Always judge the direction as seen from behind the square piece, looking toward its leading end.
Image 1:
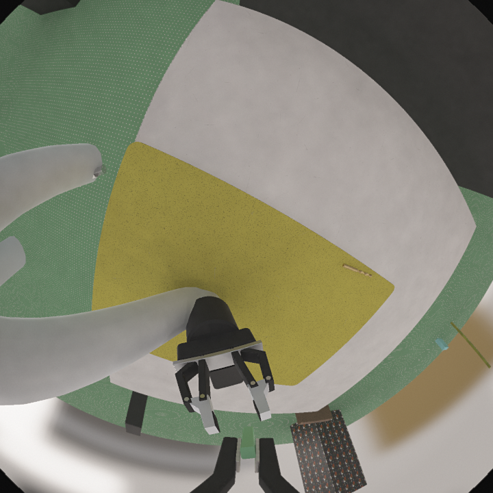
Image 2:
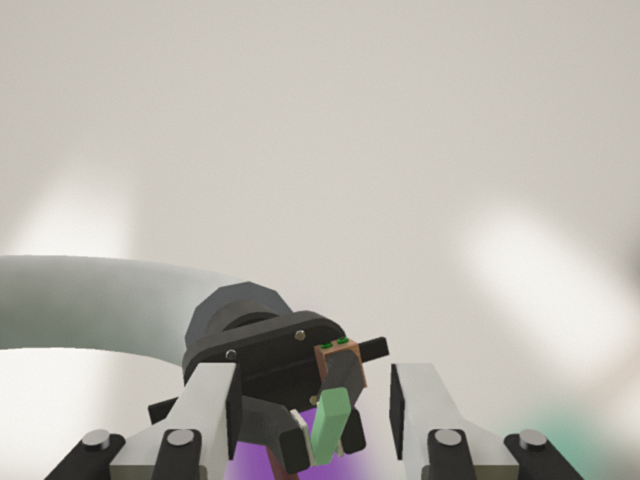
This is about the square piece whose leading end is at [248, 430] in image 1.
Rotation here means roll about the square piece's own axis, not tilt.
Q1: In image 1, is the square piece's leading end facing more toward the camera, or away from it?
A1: away

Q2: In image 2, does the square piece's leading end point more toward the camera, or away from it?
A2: toward

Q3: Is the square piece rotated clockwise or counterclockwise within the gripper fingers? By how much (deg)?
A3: counterclockwise, 9°

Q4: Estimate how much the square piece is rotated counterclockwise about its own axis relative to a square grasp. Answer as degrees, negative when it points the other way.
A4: 9
